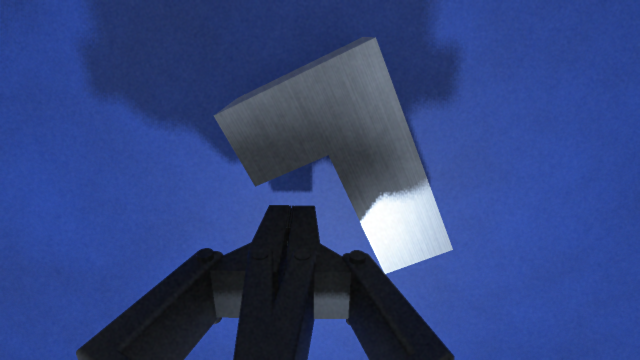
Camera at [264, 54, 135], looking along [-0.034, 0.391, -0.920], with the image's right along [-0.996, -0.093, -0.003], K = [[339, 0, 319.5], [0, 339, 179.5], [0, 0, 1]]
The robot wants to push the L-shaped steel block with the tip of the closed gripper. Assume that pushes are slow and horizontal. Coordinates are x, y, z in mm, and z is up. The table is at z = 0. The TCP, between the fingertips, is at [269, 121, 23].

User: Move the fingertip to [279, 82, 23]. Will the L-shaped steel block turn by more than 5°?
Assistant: Yes.

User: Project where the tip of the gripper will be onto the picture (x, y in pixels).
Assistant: [267, 122]

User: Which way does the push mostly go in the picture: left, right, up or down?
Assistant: up
